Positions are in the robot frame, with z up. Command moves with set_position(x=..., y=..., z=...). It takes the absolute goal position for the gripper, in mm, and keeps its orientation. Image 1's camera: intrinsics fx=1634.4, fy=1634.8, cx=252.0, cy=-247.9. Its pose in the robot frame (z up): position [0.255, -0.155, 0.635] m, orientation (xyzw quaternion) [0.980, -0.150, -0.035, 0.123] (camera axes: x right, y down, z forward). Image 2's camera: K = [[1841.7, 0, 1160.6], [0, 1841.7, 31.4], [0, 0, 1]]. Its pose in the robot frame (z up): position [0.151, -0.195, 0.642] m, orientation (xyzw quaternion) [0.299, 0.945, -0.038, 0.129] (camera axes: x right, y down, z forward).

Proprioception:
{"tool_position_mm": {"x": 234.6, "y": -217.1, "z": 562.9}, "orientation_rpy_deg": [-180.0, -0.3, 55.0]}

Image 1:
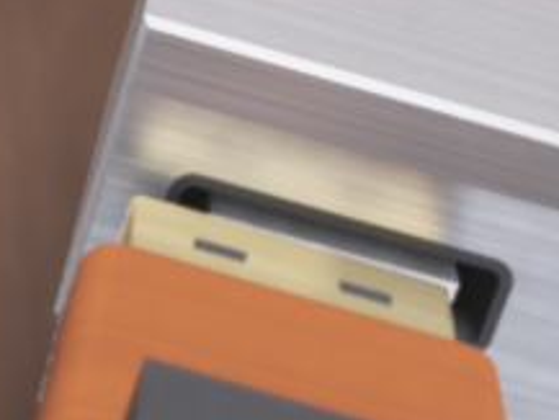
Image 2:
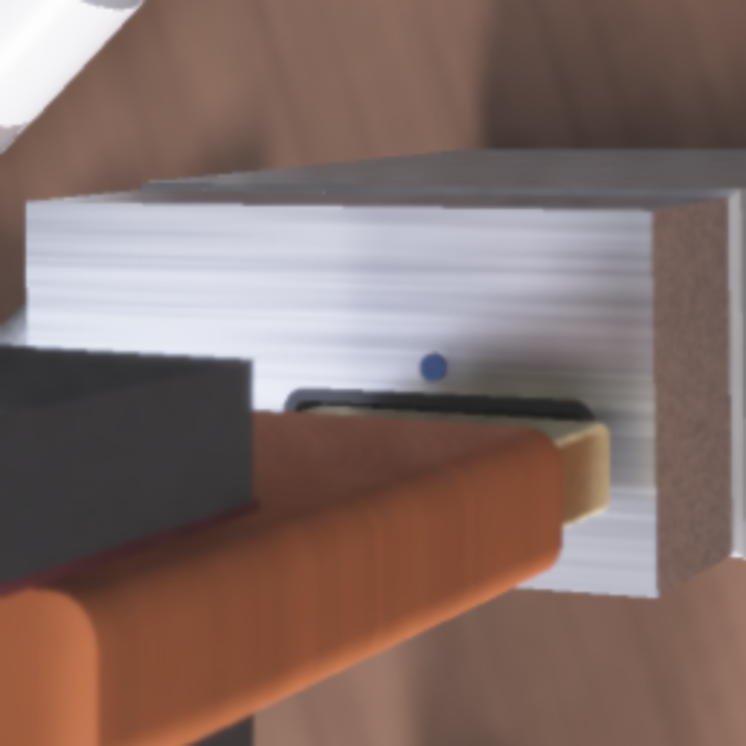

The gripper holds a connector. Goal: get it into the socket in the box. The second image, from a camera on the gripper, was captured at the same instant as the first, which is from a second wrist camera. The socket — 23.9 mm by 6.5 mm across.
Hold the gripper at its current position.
set_position(x=234.6, y=-217.1, z=562.9)
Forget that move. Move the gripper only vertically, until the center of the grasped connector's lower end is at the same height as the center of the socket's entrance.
set_position(x=234.6, y=-217.1, z=560.7)
